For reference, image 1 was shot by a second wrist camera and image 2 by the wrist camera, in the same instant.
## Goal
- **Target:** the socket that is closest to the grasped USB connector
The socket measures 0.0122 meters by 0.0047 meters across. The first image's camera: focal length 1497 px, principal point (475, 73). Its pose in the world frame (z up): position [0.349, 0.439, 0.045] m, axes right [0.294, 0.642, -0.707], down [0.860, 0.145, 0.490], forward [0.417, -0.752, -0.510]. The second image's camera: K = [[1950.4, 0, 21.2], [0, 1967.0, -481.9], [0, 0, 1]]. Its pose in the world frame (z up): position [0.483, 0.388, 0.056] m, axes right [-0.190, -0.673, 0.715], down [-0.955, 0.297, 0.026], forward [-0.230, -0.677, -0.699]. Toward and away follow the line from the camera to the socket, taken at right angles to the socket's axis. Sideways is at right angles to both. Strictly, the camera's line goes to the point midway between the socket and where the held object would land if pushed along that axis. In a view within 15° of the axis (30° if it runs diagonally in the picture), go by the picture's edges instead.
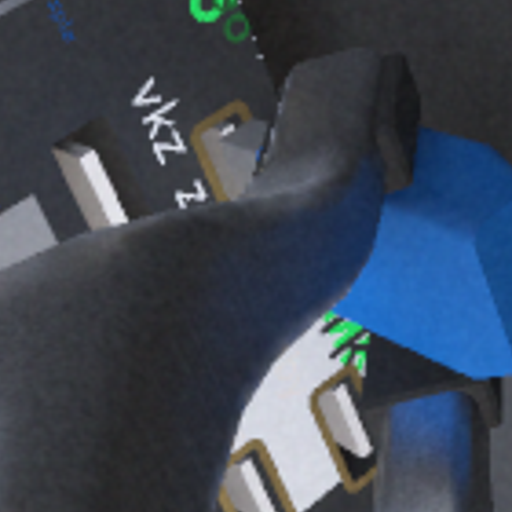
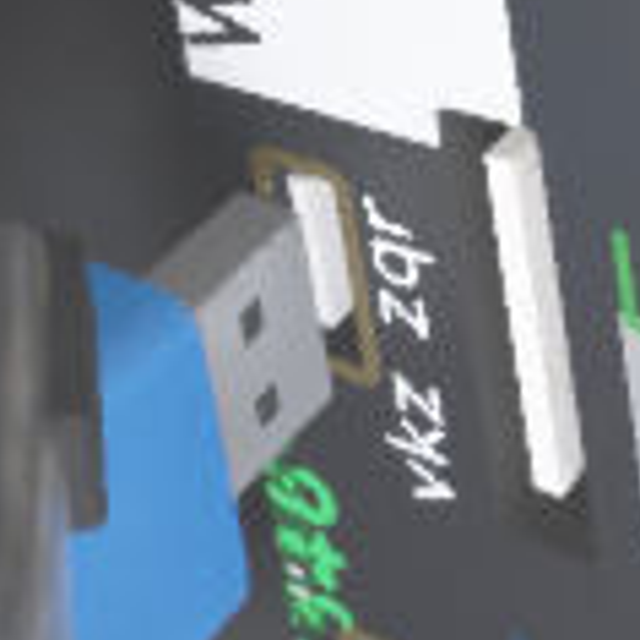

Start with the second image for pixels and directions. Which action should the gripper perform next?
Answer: It's lined up and straight, so slide it straight in.
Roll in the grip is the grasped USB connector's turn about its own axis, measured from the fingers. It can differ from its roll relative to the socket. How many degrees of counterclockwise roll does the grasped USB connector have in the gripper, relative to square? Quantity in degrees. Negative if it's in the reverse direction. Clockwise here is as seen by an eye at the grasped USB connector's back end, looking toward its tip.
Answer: 0
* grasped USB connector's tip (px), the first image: (256, 179)
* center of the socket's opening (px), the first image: (241, 174)
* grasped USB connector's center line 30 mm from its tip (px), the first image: (446, 250)
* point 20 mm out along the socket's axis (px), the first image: (357, 217)
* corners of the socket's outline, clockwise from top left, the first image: (199, 134), (238, 110), (281, 211), (244, 236)
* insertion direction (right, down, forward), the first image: [-0.64, -0.15, 0.75]
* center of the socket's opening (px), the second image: (315, 265)
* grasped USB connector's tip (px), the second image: (287, 291)
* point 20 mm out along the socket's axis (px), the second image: (91, 484)
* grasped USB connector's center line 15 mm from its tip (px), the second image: (119, 455)
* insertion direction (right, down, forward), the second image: [0.67, -0.30, 0.68]
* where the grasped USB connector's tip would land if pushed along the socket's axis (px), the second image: (314, 265)
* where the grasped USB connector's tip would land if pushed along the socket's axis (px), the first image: (242, 173)
